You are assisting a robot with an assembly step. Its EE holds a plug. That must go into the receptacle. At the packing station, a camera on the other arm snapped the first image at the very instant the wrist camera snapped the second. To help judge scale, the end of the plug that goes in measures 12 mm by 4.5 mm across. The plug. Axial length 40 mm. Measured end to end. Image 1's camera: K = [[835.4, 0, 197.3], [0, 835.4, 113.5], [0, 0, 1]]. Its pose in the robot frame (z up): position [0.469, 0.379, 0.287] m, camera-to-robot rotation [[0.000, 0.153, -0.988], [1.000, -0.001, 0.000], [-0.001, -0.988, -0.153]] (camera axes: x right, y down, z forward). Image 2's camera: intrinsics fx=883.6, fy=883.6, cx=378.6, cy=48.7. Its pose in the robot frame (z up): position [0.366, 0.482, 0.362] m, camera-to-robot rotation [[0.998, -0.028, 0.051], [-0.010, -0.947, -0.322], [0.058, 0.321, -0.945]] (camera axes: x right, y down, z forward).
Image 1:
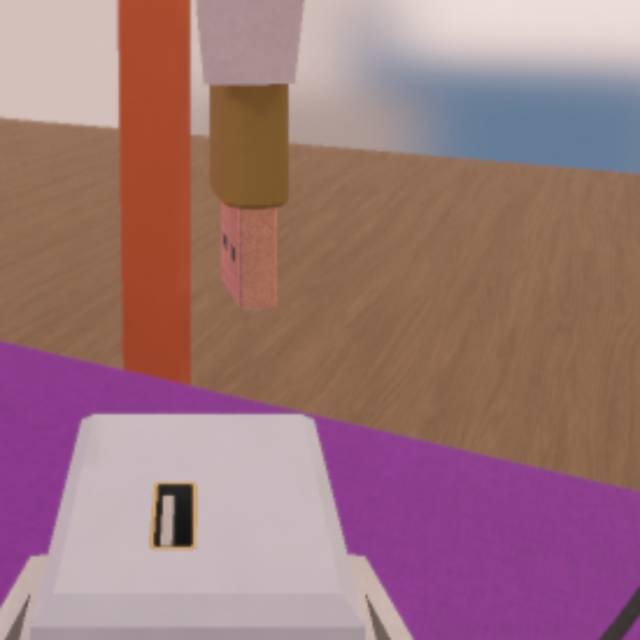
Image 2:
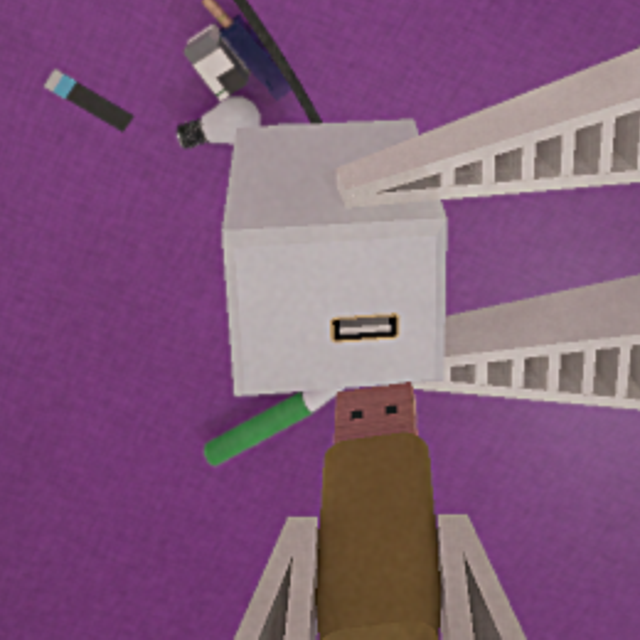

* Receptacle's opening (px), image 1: (174, 514)
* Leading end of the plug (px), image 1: (247, 292)
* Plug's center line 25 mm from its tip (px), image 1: (247, 89)
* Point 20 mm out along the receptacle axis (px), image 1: (173, 370)
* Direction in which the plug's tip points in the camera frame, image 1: [0.01, 0.99, 0.11]
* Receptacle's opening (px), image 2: (365, 328)
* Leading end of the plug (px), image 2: (376, 397)
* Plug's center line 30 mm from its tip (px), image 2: (378, 566)
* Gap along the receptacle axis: 30.0 mm
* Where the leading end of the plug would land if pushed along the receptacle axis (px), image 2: (361, 287)
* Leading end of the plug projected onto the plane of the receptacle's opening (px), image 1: (245, 511)

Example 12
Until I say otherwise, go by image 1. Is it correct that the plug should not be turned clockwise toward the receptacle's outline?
No

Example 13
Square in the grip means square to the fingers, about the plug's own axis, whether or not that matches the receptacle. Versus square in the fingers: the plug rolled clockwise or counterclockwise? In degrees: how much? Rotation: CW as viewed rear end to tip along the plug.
Counterclockwise, 9°

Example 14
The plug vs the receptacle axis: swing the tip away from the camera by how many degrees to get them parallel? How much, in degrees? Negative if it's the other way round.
5

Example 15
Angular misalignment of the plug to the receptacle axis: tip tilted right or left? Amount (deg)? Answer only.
Right, 1°

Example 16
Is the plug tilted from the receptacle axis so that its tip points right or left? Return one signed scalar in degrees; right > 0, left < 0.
1

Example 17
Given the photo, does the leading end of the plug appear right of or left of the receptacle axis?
Right
